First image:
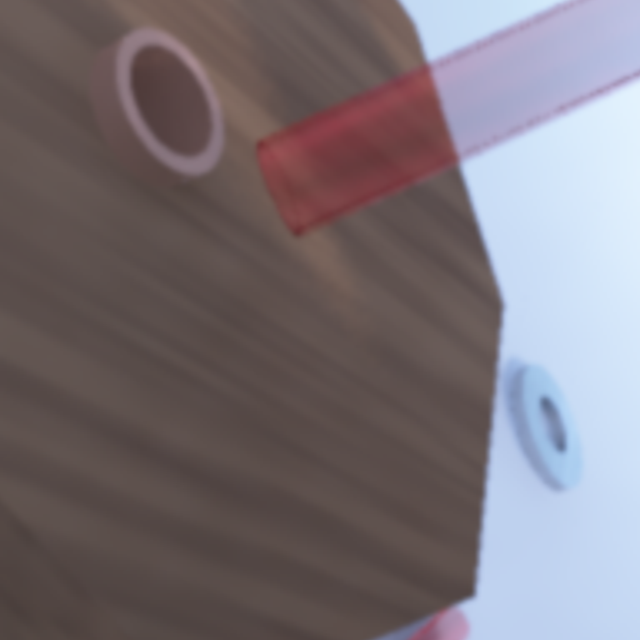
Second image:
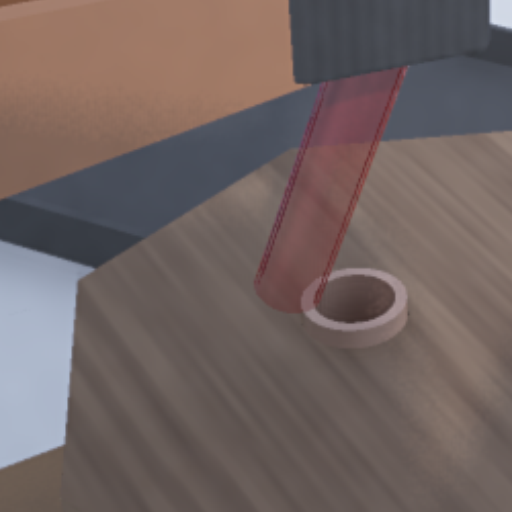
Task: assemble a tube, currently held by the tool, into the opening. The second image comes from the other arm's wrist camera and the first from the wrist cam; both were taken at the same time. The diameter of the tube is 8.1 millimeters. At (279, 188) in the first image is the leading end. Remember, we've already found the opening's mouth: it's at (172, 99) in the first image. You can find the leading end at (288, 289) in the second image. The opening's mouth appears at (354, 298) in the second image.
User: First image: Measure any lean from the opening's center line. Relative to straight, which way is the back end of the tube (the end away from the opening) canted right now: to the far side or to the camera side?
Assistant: Far side

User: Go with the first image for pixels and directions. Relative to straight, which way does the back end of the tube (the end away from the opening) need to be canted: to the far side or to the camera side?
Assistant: Camera side

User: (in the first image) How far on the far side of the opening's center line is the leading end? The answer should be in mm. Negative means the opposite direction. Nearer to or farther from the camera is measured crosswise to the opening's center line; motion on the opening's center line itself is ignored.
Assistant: -4.9

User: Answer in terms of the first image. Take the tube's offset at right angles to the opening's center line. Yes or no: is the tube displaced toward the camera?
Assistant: Yes

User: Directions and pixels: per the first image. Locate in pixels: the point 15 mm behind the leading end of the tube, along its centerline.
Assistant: (455, 107)

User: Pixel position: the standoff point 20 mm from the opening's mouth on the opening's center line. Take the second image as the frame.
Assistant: (347, 167)

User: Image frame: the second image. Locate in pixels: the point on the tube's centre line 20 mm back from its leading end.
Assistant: (332, 165)

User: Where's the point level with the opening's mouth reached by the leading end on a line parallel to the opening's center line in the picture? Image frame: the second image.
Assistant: (292, 343)

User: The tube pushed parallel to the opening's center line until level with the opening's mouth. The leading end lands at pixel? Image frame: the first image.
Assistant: (195, 228)
